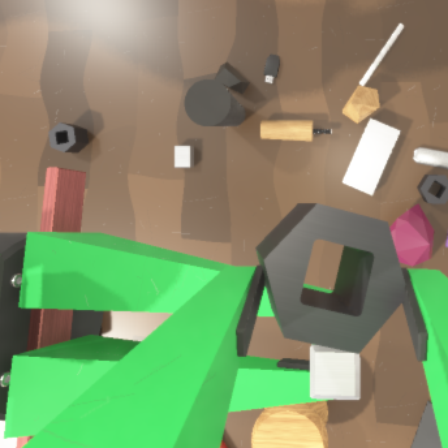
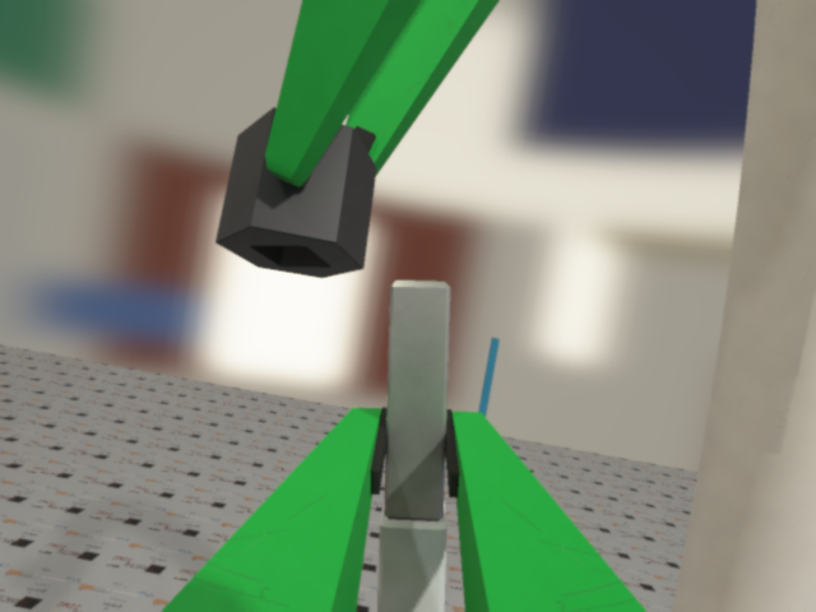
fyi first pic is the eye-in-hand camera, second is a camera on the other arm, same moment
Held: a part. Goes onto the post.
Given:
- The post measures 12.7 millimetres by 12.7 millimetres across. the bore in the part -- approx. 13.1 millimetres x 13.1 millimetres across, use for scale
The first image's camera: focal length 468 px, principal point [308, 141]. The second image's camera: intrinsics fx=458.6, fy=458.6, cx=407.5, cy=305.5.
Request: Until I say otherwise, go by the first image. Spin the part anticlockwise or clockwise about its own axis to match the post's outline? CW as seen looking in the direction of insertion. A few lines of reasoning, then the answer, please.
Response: Across its leading end, its midline runs from [301, 315] to [326, 210]
Matched to the post, that would run from [314, 316] to [314, 208]
So it's rolled about 14° clockwise
Answer: Anticlockwise
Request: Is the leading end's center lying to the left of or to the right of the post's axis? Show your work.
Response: Leading end at [314, 262], post at [334, 373]
Gap along the axis ≈ 4.3 mm
Pushed straight on, it lands at [315, 261]
Its miss has a component of 18.6 px to the left
Scale that way ≈ 3.89 px/mm
Offset = 18.6 / 3.89 = 4.8 mm
Answer: Left
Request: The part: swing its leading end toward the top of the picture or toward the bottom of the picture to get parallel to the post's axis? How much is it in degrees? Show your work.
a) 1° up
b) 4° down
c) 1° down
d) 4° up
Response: Leading end at [314, 262]
20 mm back along its center line: [332, 274]
If it were straight, that would be at [307, 267]
The difference has a component of 6.4 px toward the bottom of the picture
At about 4.87 px/mm, that's 6.4 / 4.87 = 1.3 mm
Its rear end leans asin(1.3 / 20) = 4° that way, so its leading end points toward the top of the picture
Answer: b
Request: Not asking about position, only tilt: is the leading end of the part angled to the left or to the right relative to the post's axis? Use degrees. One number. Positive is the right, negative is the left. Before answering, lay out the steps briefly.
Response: Leading end at [314, 262]
20 mm back along its center line: [332, 274]
If it were straight, that would be at [307, 267]
The difference has a component of 24.3 px to the right
At about 4.7 px/mm, that's 24.3 / 4.7 = 5.2 mm
Its rear end leans asin(5.2 / 20) = 15° that way, so its leading end points to the left
Answer: -15
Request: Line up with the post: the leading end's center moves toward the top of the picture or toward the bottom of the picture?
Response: Down
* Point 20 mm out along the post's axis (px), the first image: [332, 401]
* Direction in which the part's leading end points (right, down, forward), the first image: [-0.18, 0.12, 0.98]
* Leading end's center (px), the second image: [292, 257]
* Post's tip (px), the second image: [420, 281]
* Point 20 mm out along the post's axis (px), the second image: [423, 190]
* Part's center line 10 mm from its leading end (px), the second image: [299, 213]
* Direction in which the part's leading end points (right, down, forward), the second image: [-0.10, 0.97, -0.23]
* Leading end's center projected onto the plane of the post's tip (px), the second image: [291, 277]
